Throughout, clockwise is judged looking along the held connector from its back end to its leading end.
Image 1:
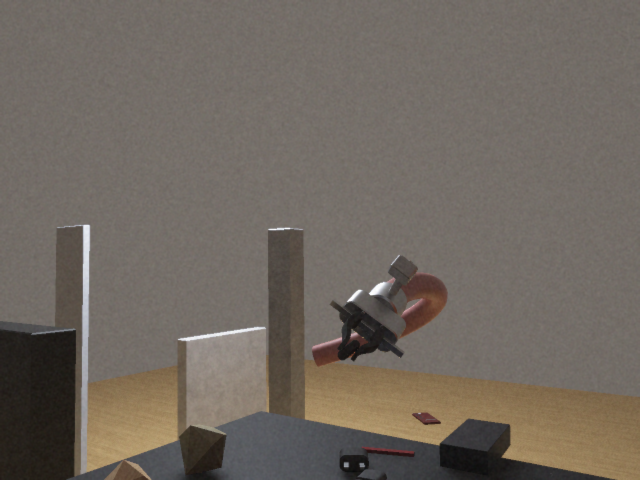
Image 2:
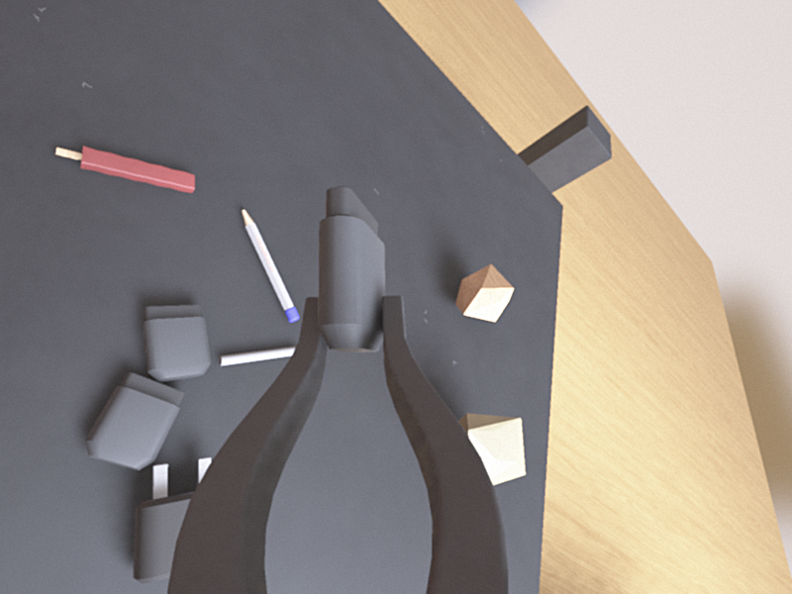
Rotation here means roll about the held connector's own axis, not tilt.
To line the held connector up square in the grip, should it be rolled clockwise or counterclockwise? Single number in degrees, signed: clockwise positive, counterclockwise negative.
+15.0
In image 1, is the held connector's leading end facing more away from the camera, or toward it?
Toward
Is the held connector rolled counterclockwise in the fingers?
Yes
